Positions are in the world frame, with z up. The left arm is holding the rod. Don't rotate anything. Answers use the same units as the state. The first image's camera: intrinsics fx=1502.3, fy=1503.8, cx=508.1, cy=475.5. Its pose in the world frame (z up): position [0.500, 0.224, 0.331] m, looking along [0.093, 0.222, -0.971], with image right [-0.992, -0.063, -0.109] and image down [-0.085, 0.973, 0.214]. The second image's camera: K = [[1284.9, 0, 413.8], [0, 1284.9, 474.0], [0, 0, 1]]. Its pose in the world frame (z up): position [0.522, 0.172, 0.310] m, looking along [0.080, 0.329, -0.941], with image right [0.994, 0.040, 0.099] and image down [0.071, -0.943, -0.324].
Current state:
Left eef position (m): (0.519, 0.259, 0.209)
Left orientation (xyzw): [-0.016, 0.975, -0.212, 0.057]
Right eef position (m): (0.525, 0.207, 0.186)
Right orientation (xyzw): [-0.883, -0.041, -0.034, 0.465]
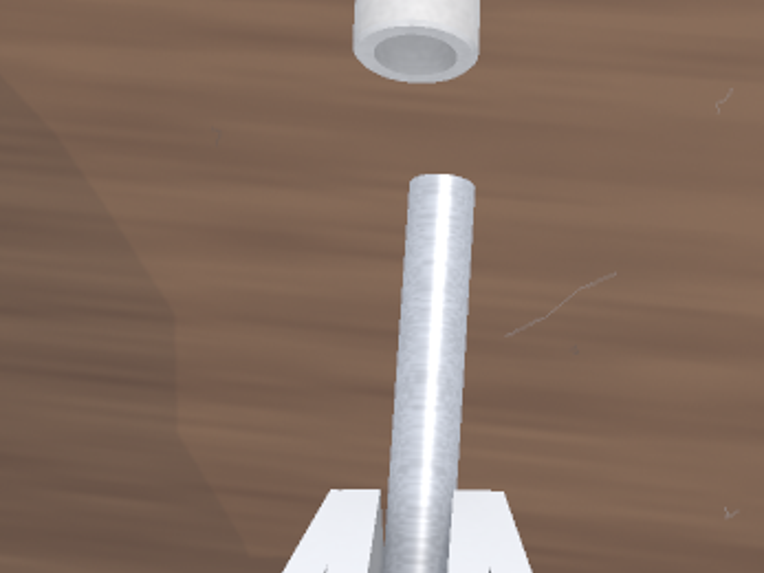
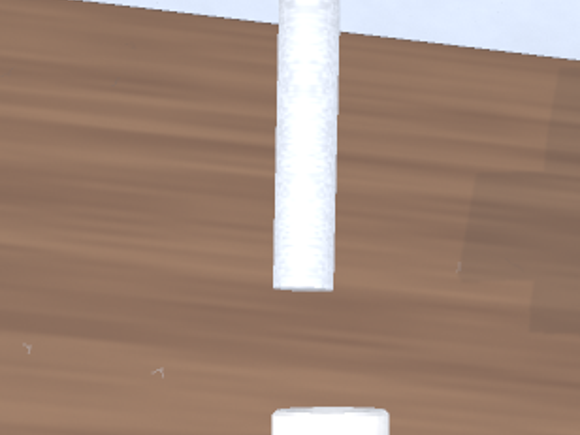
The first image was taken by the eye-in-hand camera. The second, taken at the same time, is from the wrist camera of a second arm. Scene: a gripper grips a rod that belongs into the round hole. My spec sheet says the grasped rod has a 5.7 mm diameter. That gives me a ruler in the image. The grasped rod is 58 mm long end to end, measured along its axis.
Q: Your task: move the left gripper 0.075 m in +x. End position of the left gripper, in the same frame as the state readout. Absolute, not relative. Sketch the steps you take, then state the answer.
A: Now at (0.519, 0.259, 0.209)
Move by (0.075, 0.000, 0.000)
x: 0.519 + 0.075 = 0.594
y: 0.259 + 0.000 = 0.259
z: 0.209 + 0.000 = 0.209
Answer: (0.594, 0.259, 0.209)

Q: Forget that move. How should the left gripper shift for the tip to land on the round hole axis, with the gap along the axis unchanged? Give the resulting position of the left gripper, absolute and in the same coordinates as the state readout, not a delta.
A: (0.521, 0.258, 0.211)
